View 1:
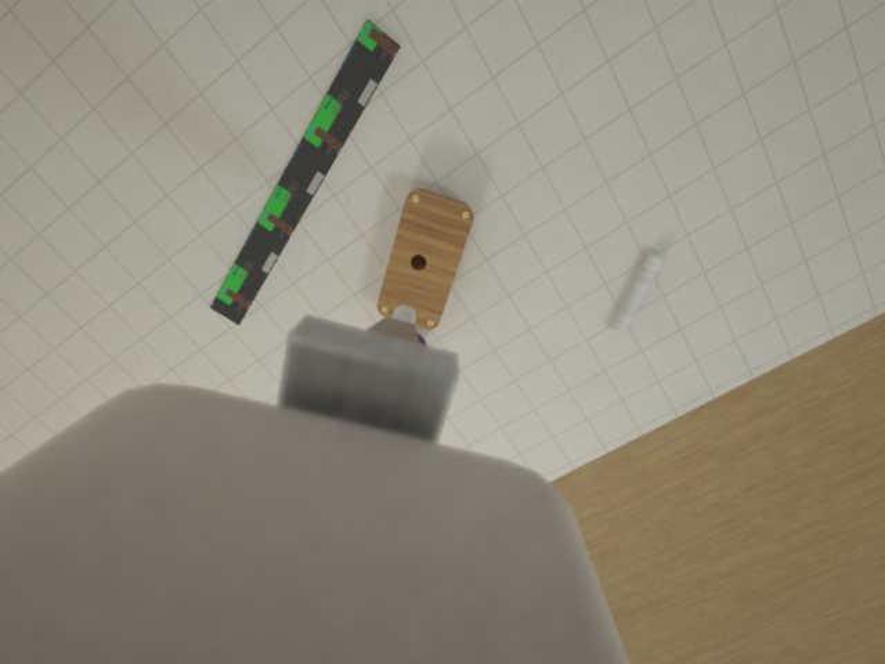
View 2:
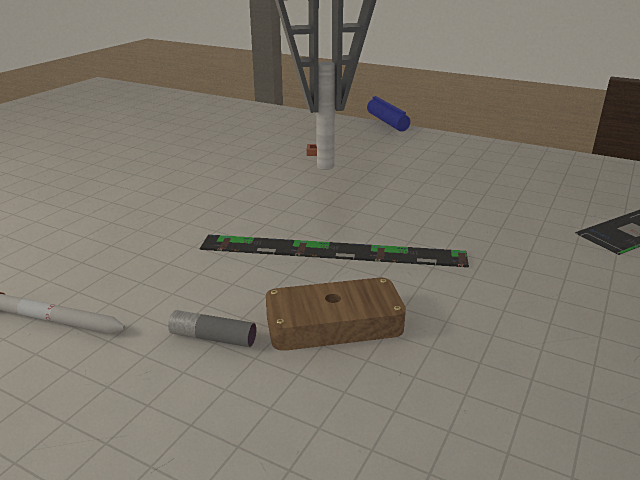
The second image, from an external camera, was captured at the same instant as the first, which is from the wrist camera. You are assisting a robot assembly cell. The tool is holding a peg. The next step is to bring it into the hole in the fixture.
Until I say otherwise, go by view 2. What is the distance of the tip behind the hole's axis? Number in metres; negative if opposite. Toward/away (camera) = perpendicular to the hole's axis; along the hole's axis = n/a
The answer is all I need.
-0.0015

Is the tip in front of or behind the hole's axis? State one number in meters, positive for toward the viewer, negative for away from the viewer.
+0.0015

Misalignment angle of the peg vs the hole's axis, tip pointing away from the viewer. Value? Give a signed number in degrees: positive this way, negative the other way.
0

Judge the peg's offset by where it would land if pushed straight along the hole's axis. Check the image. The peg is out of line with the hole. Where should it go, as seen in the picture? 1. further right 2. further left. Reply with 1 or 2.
1

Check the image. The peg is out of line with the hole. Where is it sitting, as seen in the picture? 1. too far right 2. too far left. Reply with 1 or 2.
2
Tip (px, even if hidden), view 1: [404, 314]
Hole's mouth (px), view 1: [418, 262]
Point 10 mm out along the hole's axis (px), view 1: [417, 266]
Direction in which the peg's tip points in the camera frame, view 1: [0.00, -0.35, 0.94]
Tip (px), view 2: [325, 167]
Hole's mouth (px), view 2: [333, 298]
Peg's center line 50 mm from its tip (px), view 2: [325, 71]
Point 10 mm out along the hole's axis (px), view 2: [333, 284]
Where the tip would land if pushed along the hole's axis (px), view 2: [325, 299]
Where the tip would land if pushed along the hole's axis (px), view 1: [417, 270]
